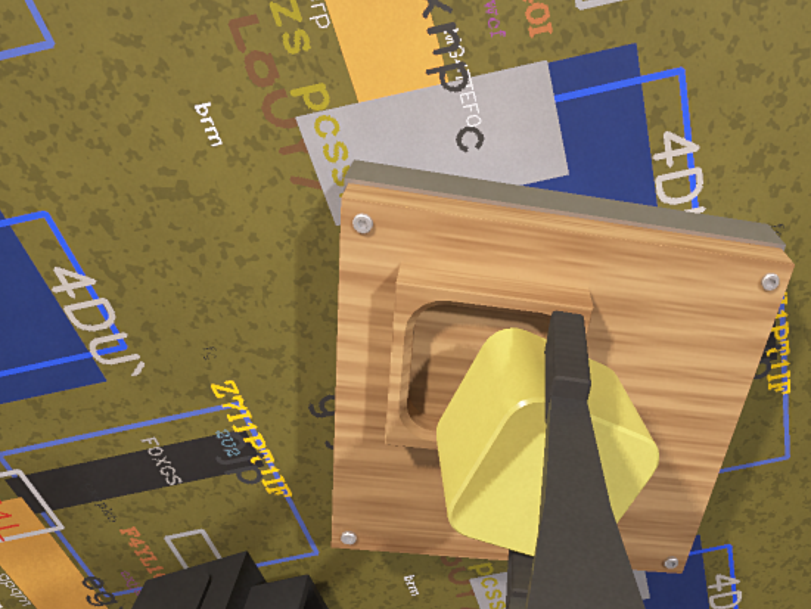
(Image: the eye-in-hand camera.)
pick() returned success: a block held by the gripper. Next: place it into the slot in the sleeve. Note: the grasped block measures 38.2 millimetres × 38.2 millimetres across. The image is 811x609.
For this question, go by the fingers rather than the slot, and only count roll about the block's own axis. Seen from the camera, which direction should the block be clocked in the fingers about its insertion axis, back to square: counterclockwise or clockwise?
counterclockwise

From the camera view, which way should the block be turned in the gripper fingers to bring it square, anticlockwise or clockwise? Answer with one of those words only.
anticlockwise
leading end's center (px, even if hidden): (528, 409)

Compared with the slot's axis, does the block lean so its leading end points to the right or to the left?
left

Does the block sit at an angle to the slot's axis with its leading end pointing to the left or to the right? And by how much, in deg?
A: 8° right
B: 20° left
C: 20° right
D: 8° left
D

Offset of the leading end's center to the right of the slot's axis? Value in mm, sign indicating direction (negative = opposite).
11.0
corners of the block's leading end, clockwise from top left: (499, 320), (626, 376), (553, 485), (429, 442)
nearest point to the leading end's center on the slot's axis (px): (484, 409)

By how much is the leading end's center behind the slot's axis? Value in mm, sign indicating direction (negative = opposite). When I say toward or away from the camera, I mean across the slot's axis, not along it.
0.3
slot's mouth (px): (484, 380)
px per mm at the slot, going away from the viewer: 3.2
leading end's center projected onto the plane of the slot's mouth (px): (525, 379)

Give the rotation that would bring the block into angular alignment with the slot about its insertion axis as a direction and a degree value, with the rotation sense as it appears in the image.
anticlockwise 21 deg

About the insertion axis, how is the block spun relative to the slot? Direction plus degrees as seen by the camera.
CW 21°
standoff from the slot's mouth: 14.3 mm
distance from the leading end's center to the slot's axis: 11.0 mm
